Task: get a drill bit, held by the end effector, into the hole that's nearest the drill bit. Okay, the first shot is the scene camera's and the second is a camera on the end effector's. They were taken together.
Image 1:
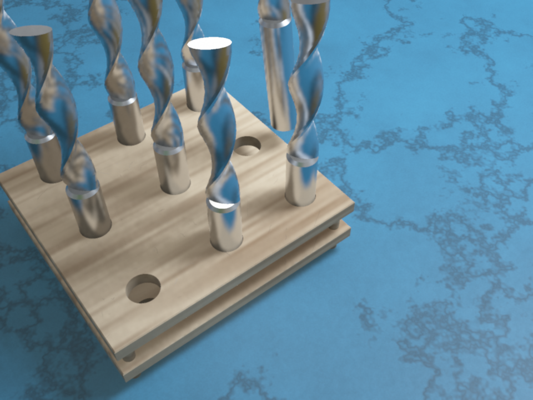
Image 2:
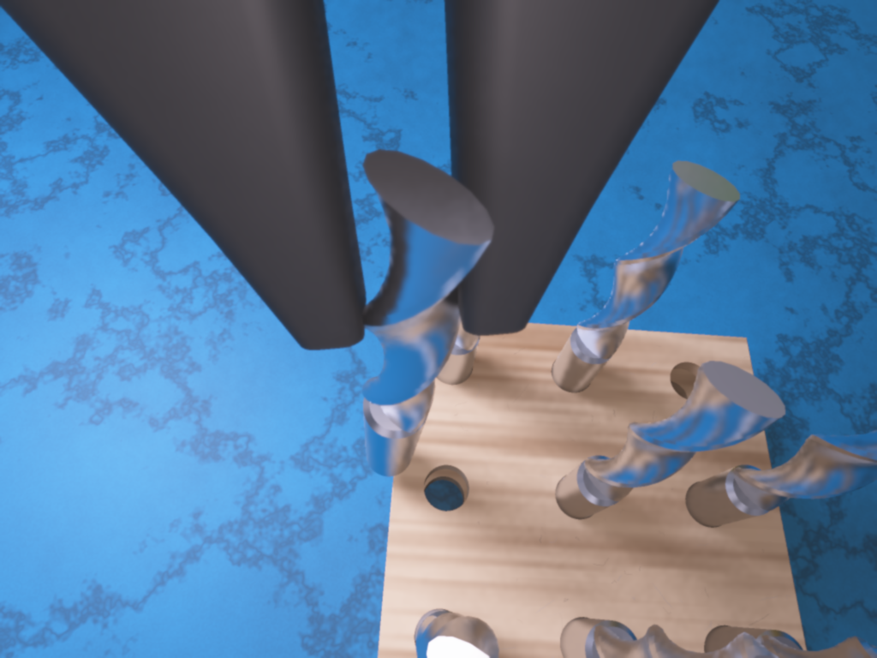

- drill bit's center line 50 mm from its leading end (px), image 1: (275, 26)
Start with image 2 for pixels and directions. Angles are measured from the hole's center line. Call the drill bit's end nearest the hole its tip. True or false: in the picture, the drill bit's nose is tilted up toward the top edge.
True
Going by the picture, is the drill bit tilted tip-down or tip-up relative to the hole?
tip-up
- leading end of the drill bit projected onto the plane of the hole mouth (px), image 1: (284, 138)
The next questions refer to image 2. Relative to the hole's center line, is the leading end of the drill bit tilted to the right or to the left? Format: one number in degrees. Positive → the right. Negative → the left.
-4
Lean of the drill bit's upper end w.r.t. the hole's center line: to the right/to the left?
right
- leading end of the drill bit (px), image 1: (285, 123)
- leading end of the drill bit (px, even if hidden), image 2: (389, 453)
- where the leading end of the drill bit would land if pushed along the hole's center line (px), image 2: (390, 460)
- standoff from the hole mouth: 8.6 mm
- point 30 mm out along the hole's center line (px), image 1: (244, 93)
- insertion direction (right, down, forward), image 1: [0.01, 0.66, 0.75]
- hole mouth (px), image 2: (446, 487)
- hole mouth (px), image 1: (246, 145)
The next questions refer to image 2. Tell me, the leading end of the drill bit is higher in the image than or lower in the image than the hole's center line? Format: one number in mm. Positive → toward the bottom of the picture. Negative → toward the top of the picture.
-7.5
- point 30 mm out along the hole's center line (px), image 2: (453, 464)
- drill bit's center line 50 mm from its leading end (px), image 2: (395, 409)
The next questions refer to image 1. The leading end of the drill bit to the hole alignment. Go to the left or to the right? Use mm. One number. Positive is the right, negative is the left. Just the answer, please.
-17.3
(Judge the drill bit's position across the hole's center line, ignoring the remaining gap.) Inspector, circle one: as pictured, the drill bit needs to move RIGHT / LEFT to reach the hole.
Left
